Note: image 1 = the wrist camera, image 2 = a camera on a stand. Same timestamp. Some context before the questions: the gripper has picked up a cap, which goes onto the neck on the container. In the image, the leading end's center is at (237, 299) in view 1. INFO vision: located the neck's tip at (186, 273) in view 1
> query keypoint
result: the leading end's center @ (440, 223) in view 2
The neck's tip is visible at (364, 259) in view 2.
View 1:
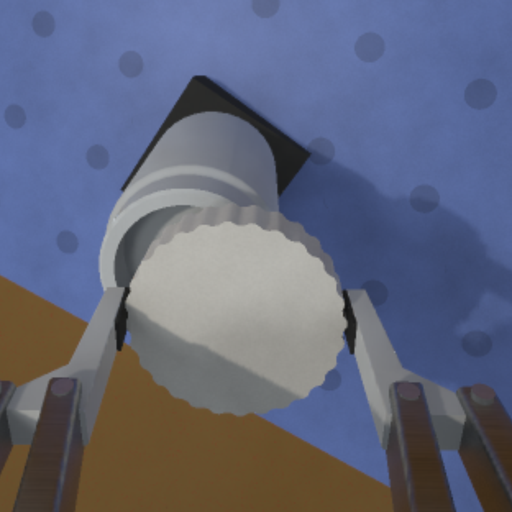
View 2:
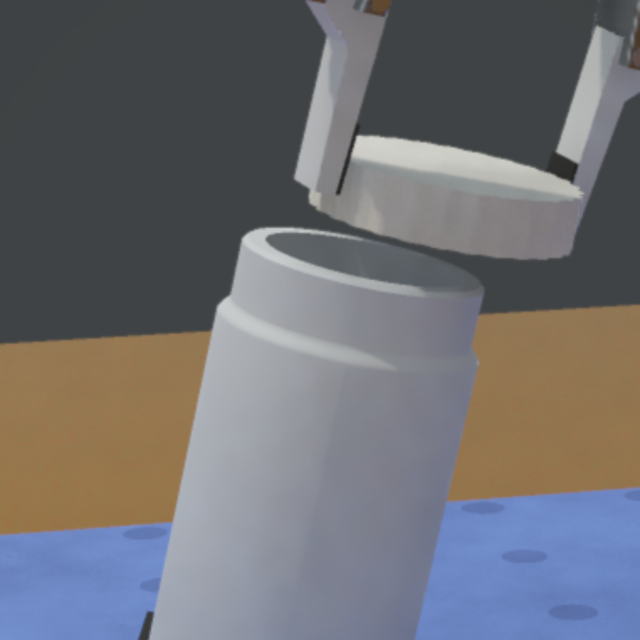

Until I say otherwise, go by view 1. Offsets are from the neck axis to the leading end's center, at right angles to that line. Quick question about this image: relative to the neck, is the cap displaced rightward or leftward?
It's displaced rightward.

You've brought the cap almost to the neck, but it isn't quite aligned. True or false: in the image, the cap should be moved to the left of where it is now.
True

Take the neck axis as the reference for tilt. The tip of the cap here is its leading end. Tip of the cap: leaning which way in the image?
Right

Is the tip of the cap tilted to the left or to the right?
The tip is tilted to the right.

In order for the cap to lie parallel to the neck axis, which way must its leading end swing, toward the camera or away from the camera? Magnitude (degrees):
0.5° away
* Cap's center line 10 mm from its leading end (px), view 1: (234, 319)
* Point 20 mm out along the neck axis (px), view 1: (176, 308)
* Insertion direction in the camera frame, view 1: [0.05, -0.31, 0.95]
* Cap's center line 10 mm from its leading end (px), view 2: (449, 179)
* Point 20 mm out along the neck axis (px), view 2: (384, 169)
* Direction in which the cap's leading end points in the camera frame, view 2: [-0.19, 0.96, 0.23]
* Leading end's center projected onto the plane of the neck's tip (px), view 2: (430, 267)
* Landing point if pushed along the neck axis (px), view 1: (238, 282)

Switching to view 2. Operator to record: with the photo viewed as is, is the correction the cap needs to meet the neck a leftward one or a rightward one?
Leftward

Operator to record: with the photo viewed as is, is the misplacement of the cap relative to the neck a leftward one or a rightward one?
Rightward

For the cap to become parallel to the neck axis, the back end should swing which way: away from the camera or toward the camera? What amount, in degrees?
1.2° away
